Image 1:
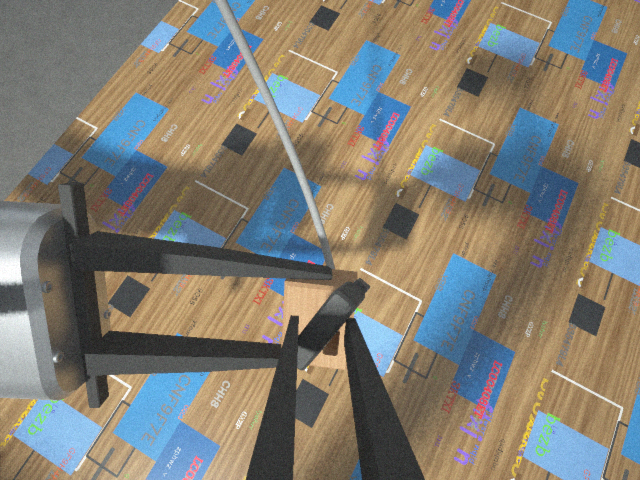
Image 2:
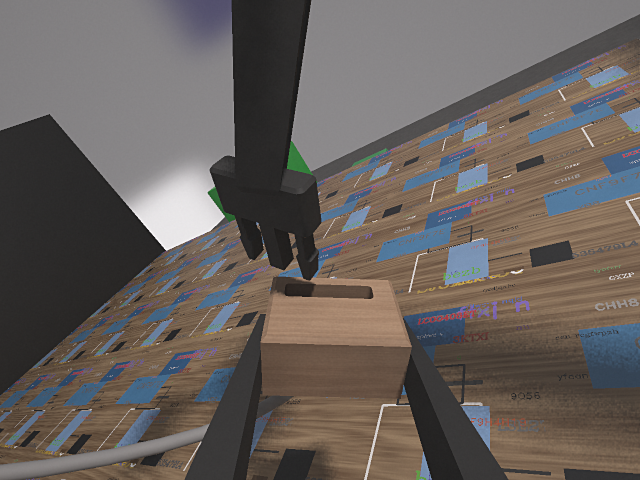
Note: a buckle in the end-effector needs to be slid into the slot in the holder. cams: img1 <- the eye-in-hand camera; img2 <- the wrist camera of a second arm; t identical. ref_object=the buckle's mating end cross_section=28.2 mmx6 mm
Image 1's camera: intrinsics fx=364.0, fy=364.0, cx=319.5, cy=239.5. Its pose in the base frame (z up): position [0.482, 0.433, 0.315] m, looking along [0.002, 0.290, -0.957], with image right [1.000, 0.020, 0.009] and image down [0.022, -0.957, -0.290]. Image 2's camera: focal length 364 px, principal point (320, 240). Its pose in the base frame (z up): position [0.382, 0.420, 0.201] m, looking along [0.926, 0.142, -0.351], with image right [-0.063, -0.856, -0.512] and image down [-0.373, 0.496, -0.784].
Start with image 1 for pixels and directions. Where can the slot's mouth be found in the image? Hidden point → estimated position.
(332, 327)
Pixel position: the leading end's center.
(347, 303)
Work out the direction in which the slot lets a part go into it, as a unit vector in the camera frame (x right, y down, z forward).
[0.10, -0.28, 0.96]
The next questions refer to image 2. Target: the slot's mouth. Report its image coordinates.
(328, 290)
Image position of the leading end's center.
(282, 263)
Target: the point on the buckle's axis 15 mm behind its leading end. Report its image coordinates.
(274, 230)
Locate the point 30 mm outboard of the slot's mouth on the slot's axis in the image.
(334, 208)
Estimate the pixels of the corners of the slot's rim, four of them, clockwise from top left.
(285, 283), (371, 286), (374, 299), (283, 296)
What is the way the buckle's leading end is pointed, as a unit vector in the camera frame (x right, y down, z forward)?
[0.10, 0.73, 0.67]
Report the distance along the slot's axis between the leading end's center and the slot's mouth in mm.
6.8 mm
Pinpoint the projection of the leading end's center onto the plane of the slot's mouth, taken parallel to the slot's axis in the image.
(282, 279)
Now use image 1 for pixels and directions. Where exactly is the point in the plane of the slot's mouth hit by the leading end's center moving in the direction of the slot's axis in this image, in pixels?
(348, 297)
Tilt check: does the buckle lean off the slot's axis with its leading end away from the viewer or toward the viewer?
Away
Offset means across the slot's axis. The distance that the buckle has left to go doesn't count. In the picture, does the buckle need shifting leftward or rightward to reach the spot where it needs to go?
It needs shifting leftward.
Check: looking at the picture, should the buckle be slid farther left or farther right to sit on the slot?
Farther left
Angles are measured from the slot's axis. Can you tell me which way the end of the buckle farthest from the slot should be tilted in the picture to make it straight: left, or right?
Right
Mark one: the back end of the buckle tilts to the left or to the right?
left
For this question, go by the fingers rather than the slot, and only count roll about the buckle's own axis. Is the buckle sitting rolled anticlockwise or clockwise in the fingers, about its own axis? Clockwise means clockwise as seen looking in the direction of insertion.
Clockwise
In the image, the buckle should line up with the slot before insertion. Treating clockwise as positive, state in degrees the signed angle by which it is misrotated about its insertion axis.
+30°
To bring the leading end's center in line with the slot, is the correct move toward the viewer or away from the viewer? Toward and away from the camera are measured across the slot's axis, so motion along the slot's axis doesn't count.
Away
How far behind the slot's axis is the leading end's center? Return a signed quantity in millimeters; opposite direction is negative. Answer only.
-16.1
